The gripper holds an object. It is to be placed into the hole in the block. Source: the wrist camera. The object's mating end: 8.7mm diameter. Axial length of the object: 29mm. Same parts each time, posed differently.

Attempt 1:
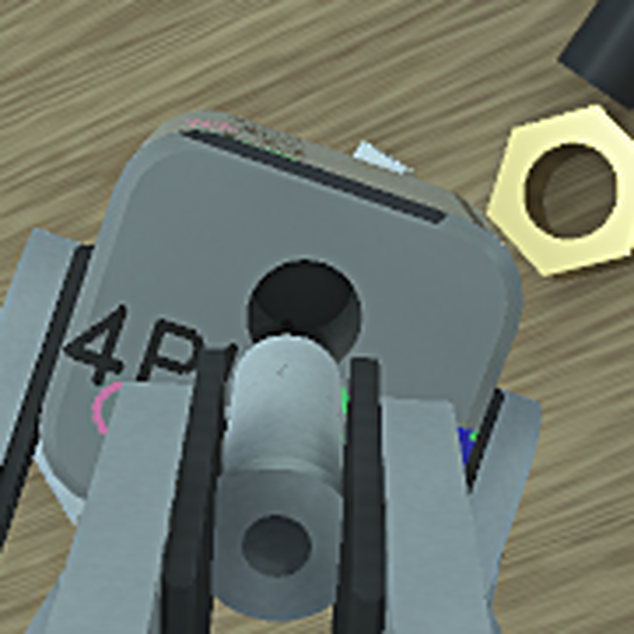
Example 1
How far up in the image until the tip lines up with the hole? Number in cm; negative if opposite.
0.06
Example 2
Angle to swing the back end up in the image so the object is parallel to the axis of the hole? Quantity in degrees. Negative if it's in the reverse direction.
11
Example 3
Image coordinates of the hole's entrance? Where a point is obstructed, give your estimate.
(304, 317)
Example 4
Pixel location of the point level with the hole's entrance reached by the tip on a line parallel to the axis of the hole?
(287, 323)

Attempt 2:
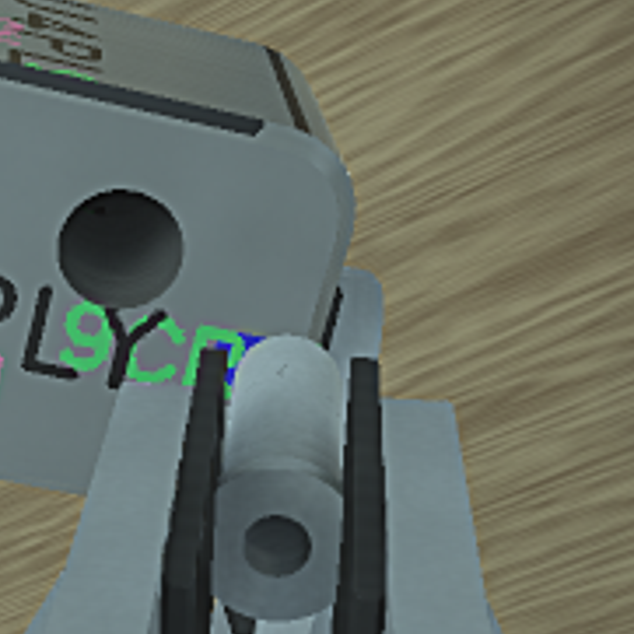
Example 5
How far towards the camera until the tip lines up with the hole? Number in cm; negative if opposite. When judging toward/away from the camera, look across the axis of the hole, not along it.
0.82
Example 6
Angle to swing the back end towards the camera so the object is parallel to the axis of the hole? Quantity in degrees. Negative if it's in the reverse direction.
-2
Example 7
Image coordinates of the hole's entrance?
(120, 250)
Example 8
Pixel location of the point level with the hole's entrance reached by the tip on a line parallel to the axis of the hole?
(267, 311)

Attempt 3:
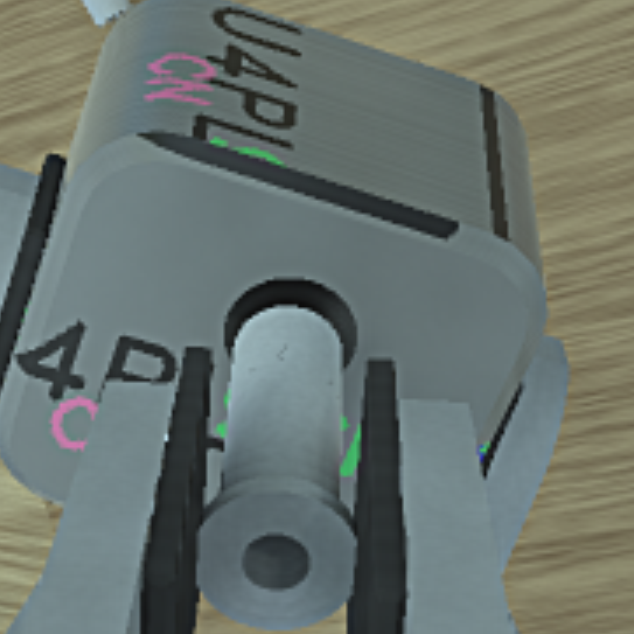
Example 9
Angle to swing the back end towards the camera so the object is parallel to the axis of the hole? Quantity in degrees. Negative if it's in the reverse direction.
-2
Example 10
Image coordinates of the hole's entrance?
(290, 335)
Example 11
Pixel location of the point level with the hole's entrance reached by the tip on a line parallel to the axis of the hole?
(288, 335)

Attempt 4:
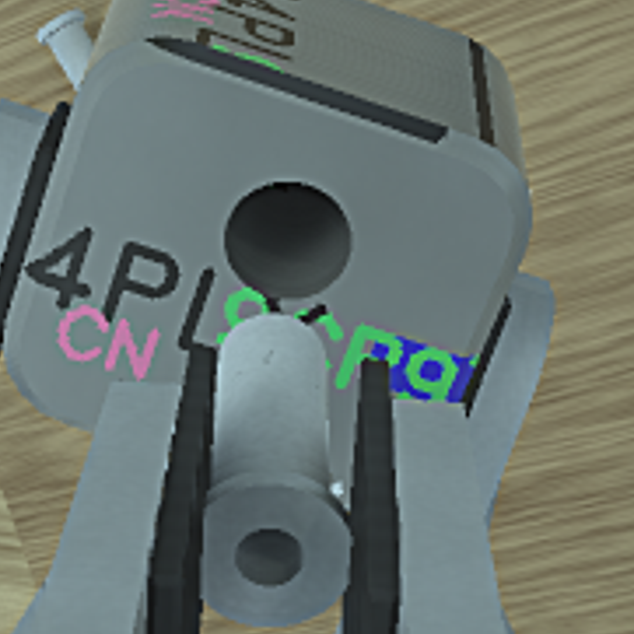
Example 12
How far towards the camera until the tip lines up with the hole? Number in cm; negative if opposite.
0.45
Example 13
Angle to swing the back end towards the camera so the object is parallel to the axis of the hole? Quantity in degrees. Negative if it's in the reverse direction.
1
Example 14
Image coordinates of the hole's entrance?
(287, 241)
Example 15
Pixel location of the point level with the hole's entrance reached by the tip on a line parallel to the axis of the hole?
(279, 289)

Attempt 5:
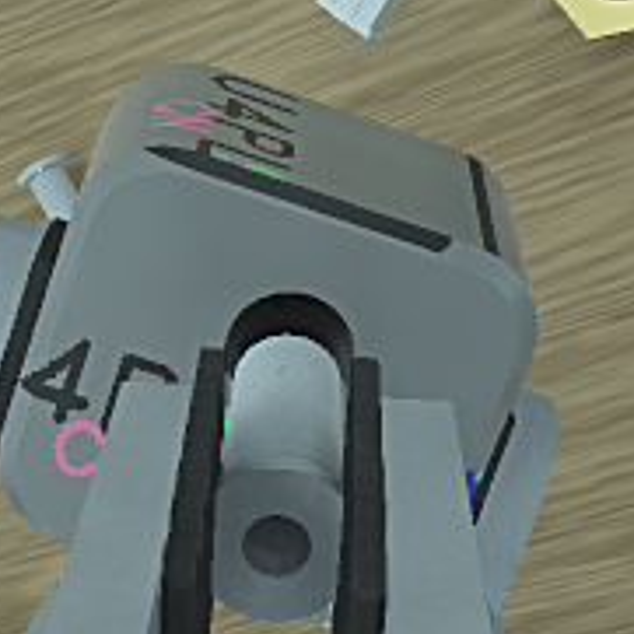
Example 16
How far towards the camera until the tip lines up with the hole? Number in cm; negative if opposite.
0.00
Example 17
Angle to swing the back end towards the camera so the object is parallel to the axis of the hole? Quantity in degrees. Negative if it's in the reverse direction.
0
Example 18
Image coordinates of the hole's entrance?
(289, 353)
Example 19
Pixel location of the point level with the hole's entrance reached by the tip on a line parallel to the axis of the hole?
(289, 353)

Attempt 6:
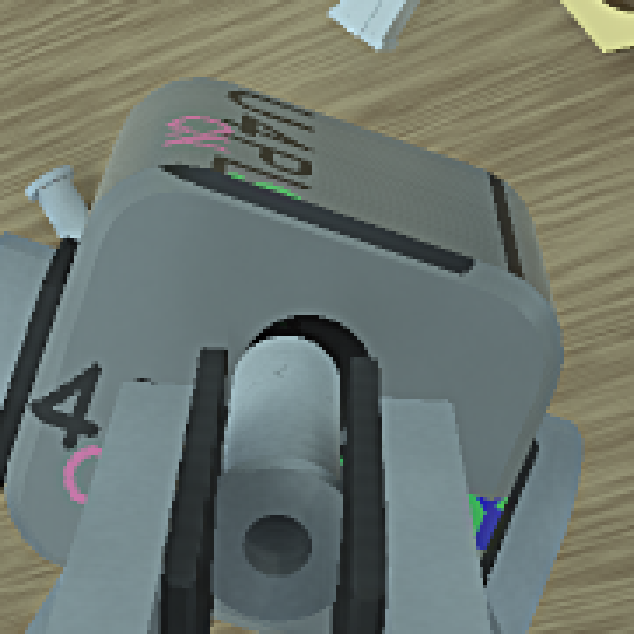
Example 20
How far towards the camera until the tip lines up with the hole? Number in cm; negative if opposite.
0.04
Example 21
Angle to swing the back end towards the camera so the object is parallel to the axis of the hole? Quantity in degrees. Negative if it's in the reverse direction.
0
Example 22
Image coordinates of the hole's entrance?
(306, 378)
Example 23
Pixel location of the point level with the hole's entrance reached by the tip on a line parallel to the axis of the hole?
(286, 381)

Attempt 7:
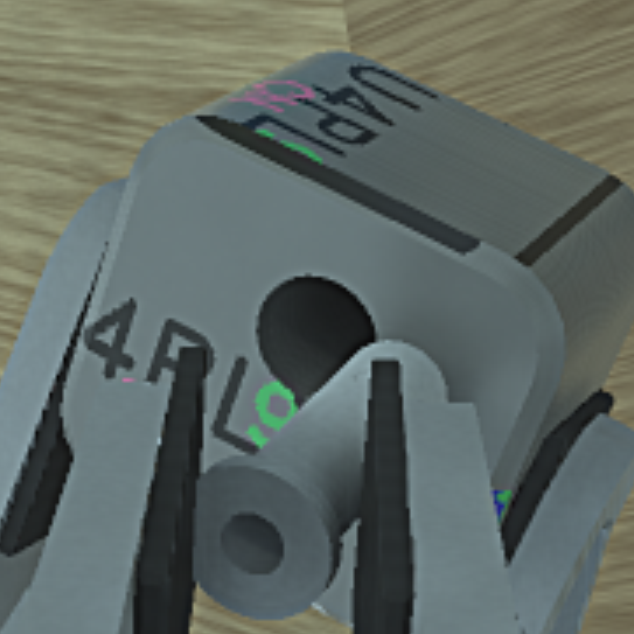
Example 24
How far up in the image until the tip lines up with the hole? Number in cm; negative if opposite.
0.18
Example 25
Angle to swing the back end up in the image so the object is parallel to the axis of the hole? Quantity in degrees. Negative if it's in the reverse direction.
2
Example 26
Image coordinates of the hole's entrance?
(316, 339)
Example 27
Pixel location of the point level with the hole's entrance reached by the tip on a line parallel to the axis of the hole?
(412, 375)

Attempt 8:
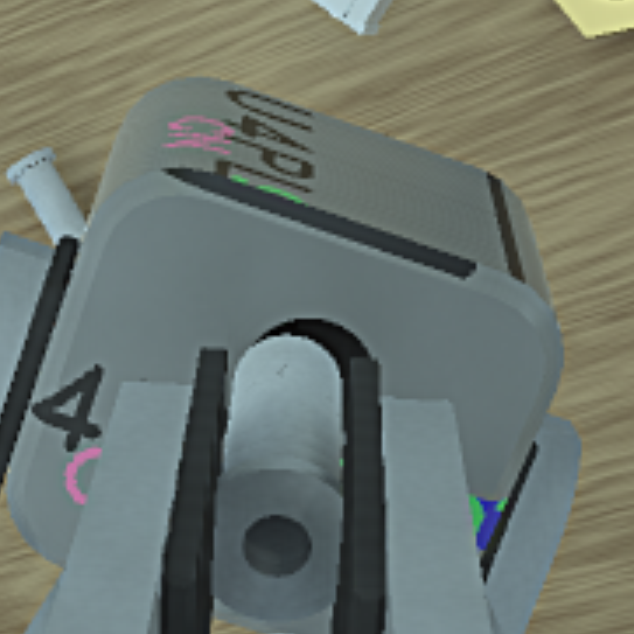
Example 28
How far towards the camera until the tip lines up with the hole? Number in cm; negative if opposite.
-0.02
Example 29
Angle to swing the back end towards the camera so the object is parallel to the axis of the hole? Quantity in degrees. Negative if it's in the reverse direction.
0
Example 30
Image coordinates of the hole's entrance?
(308, 380)
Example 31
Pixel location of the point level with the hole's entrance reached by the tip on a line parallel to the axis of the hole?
(287, 378)
